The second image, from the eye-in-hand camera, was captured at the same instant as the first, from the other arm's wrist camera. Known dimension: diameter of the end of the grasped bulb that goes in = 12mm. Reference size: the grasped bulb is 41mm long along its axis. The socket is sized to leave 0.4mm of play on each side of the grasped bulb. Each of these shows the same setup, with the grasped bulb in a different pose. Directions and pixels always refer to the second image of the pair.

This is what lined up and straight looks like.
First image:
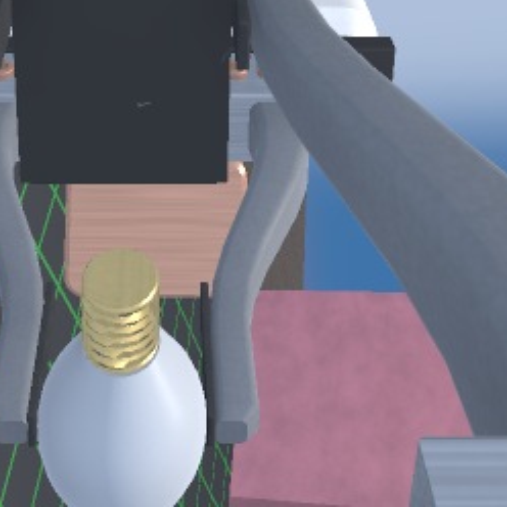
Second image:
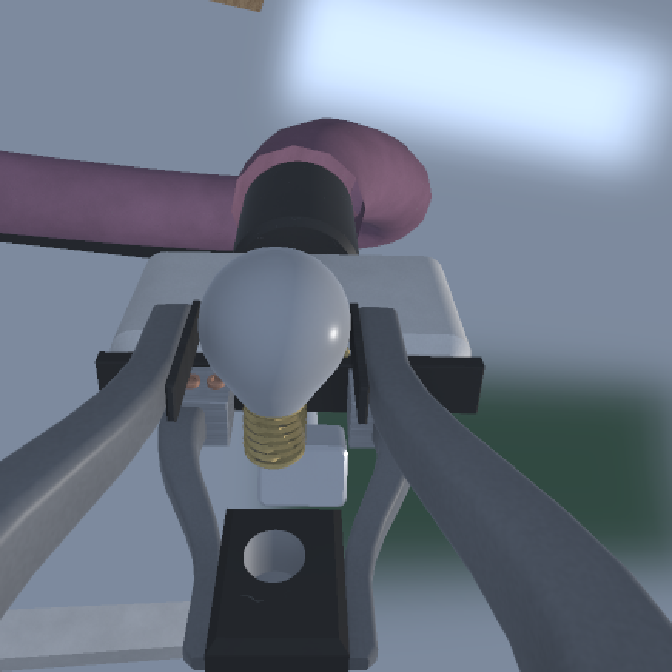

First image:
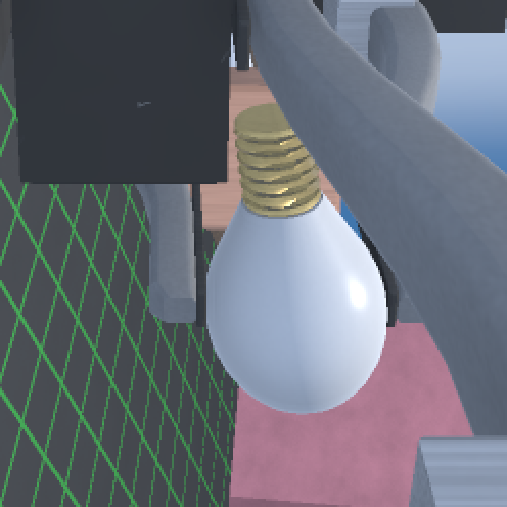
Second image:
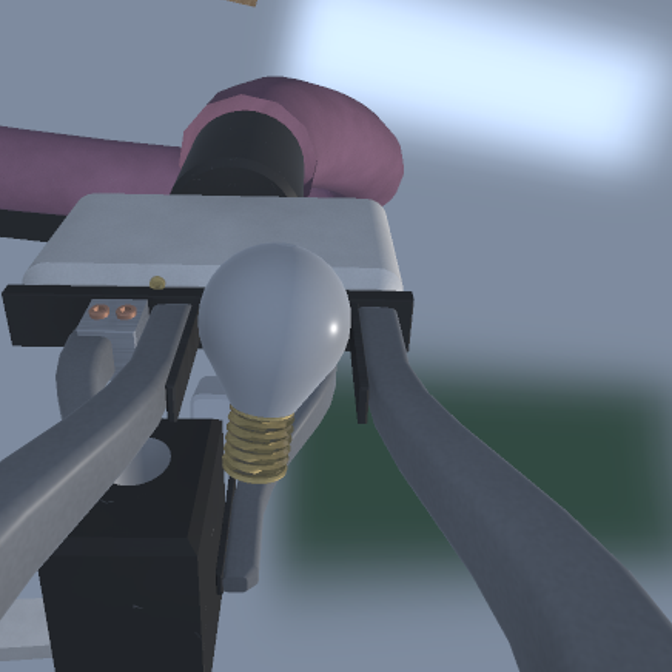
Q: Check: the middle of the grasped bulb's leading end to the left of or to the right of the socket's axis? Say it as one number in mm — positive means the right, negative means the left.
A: 21.0
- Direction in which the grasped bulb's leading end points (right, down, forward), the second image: [-0.14, 0.99, 0.08]

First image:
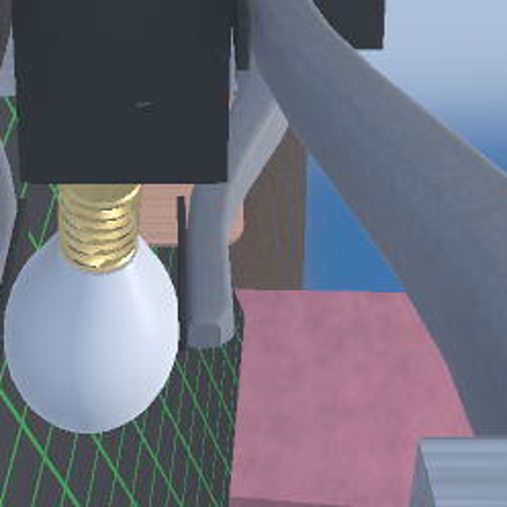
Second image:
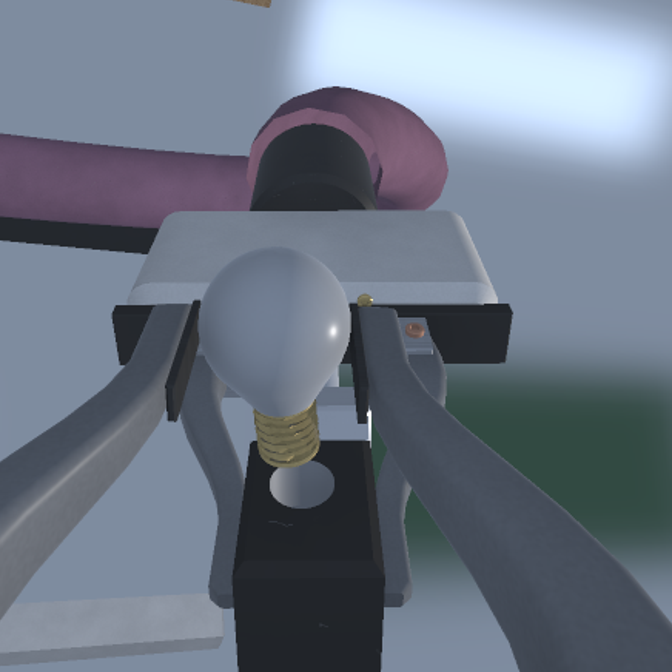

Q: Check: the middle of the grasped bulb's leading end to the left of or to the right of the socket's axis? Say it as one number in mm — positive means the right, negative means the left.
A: -2.3
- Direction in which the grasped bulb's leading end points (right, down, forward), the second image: [0.07, 0.93, 0.37]

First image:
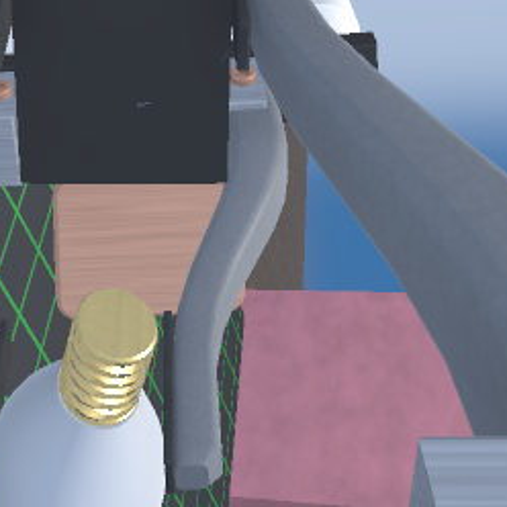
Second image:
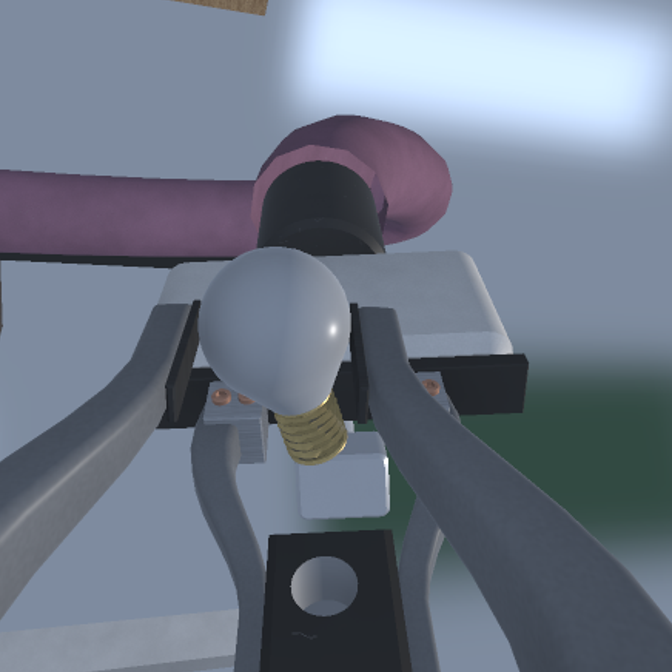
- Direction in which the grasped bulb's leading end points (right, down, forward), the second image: [0.28, 0.90, 0.34]

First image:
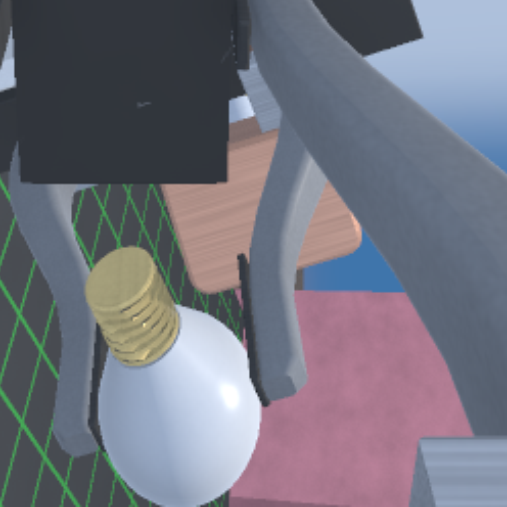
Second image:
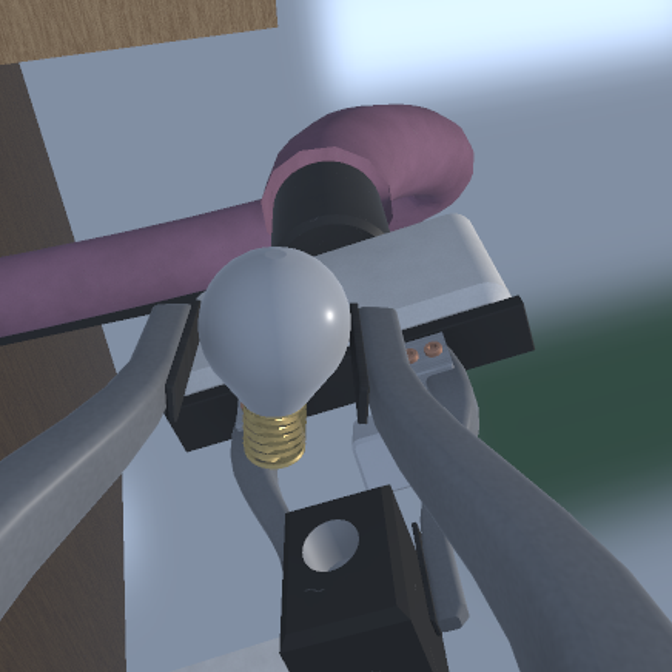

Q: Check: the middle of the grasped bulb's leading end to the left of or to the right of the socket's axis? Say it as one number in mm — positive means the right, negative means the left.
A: -2.1
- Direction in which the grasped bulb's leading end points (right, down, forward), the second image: [-0.03, 0.93, 0.36]
